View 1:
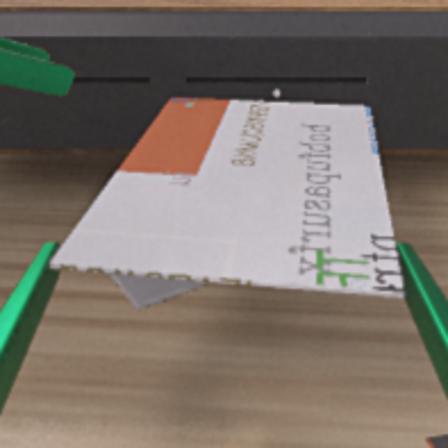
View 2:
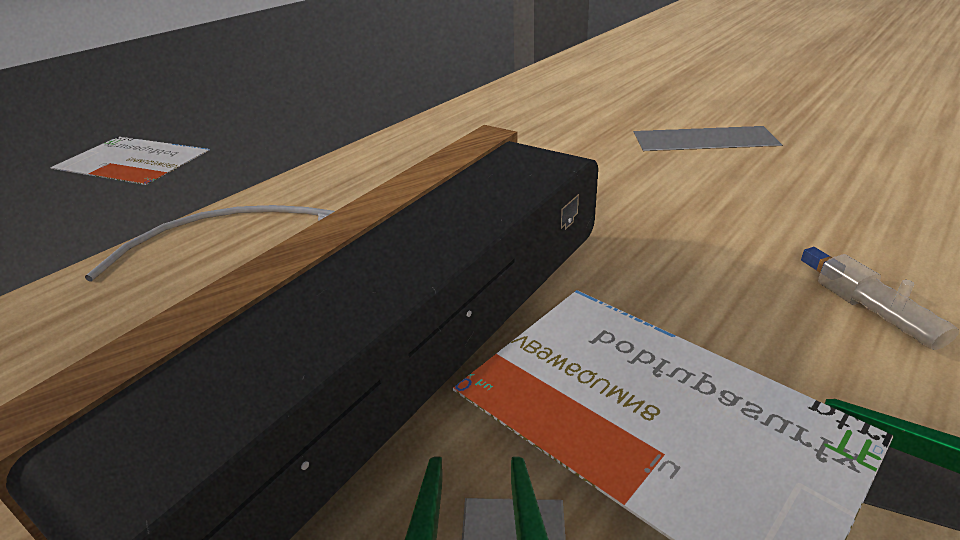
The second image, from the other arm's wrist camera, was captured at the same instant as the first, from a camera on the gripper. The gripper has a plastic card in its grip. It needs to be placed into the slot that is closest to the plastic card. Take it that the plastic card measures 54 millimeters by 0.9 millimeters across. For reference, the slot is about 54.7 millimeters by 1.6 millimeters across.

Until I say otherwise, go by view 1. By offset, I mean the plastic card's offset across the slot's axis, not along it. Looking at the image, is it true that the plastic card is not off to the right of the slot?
Yes
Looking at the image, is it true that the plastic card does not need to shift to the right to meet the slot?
No
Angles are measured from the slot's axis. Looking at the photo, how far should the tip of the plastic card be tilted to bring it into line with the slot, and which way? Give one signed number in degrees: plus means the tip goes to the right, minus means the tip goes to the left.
-8°
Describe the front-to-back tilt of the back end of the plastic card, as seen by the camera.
Leaning toward the camera
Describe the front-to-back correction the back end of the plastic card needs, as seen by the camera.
Leaning away from the camera
